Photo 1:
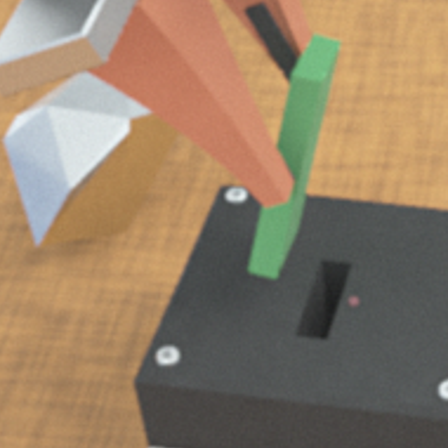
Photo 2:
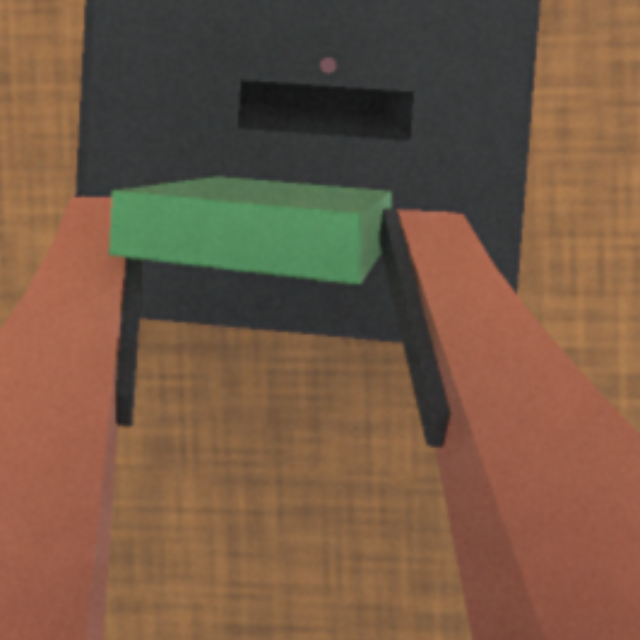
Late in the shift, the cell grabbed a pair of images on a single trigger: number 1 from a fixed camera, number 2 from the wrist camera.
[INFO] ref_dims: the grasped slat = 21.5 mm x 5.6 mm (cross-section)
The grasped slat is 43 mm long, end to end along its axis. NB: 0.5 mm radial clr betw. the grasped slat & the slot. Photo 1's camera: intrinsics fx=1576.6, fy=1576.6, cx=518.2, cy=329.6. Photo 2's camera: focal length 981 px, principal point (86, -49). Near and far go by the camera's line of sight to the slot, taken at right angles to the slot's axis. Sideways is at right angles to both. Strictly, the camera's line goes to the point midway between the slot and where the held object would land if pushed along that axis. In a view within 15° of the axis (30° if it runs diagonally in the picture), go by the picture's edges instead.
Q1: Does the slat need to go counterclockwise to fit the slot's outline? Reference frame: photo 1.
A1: No

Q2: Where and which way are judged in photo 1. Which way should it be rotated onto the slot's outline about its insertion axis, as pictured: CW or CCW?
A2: CW

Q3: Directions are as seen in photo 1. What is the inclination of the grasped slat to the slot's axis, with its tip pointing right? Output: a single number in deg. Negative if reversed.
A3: -17

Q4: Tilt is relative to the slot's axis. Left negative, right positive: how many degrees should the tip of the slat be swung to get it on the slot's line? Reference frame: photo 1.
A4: 17°

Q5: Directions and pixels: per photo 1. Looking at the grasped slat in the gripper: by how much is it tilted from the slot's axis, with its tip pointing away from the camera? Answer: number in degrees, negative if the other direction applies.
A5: -11

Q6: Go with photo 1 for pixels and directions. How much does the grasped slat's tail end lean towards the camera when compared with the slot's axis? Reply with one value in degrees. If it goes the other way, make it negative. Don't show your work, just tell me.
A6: -11

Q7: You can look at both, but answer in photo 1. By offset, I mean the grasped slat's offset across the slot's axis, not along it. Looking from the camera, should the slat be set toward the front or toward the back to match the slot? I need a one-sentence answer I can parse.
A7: It should be set toward the front.

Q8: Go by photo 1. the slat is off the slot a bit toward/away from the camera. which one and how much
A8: away, 6.6 mm

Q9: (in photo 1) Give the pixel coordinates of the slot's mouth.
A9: (324, 298)

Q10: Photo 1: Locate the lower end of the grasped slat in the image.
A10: (273, 250)

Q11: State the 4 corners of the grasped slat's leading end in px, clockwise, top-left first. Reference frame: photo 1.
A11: (270, 222), (297, 230), (276, 279), (248, 272)

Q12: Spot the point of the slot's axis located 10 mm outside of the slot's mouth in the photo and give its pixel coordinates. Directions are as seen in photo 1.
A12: (320, 262)

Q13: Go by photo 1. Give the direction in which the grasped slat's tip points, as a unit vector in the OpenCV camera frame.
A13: [-0.27, 0.82, 0.50]

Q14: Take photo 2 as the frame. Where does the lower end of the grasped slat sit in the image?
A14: (301, 206)

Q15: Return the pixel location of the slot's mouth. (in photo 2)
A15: (325, 110)

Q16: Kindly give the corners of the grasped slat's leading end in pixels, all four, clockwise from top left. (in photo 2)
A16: (217, 176), (391, 191), (390, 238), (215, 221)

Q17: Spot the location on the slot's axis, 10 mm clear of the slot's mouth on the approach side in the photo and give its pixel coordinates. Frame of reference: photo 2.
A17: (336, 128)

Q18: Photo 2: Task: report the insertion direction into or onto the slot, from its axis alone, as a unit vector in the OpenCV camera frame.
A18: [0.10, -0.06, 0.99]

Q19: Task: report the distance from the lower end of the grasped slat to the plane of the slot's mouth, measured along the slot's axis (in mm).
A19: 8.4

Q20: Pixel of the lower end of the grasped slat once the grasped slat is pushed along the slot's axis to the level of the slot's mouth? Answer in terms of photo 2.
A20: (293, 186)

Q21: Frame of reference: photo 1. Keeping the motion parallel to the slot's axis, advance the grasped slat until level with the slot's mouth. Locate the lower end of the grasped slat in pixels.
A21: (277, 281)
